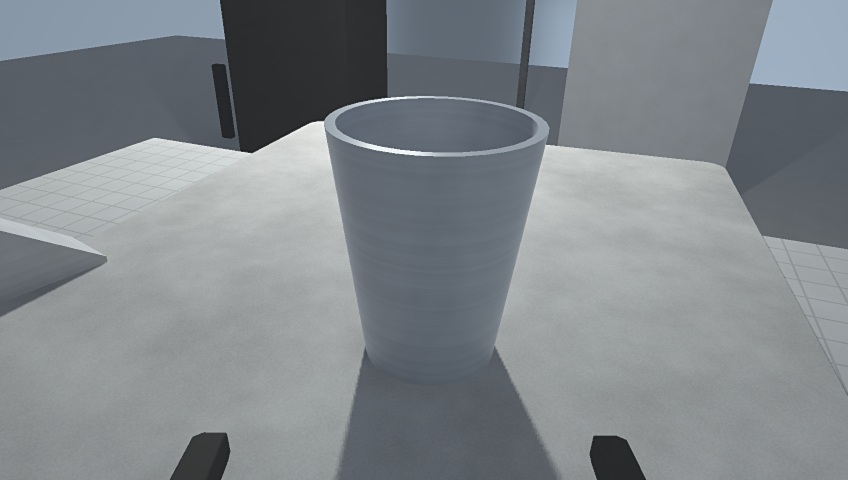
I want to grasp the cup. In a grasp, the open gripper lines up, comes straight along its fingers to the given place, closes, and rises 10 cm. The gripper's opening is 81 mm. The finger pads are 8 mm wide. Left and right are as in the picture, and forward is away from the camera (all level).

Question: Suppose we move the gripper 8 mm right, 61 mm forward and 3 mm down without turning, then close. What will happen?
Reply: The fingers miss it, and close on air.
